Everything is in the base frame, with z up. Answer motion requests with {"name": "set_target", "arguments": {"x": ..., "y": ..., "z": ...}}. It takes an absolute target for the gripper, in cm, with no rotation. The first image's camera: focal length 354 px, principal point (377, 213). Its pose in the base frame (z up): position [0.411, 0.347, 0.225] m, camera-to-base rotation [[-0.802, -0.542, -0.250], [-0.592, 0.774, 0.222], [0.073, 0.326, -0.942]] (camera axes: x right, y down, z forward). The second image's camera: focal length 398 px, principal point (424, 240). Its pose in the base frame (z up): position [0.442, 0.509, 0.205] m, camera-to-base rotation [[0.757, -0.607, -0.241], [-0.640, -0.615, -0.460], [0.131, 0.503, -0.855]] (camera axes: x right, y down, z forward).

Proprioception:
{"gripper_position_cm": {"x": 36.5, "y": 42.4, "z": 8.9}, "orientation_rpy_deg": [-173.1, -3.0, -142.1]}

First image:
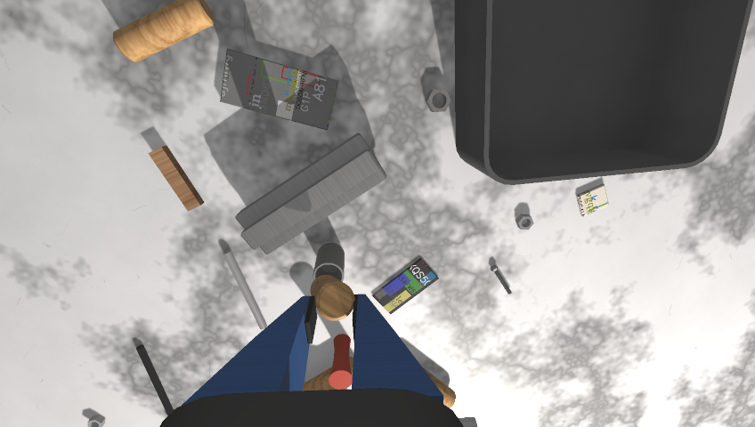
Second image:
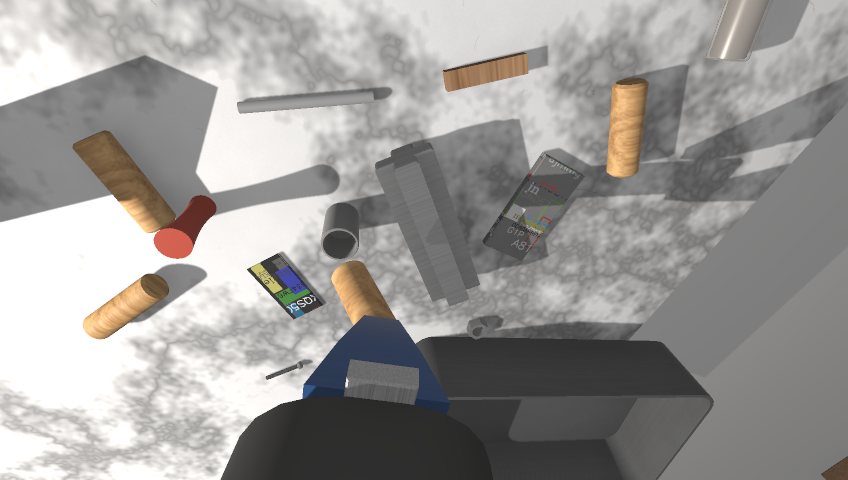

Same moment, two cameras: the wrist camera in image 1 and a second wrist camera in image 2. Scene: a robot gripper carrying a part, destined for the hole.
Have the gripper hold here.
{"name": "set_target", "arguments": {"x": 36.5, "y": 42.4, "z": 8.9}}
